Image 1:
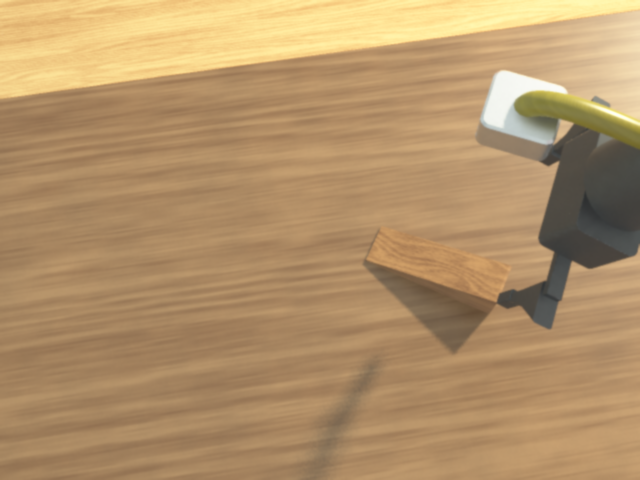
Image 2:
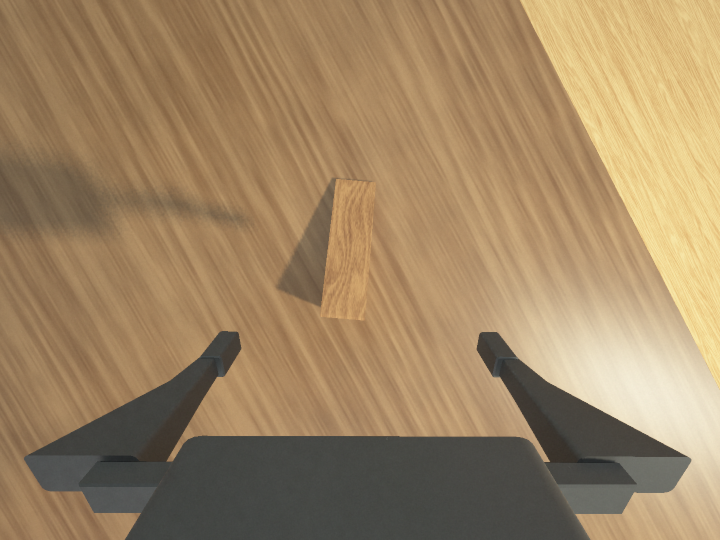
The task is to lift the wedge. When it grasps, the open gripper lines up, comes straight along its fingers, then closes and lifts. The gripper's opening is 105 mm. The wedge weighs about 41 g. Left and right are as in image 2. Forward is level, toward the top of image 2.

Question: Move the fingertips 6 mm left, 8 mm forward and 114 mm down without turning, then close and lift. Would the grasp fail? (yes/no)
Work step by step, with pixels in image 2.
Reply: Open fingertips: (290, 293) and (414, 294)
Their height above the table: 5 mm
Way in: clear.
The fingers overlap it by 31 mm from their tips.
Width at the pads: 33 mm
Once gripped, the pads press on it head-on.
Weight: about 41 g
Center of mass: (348, 264)
The pads can hold that.
Answer: no
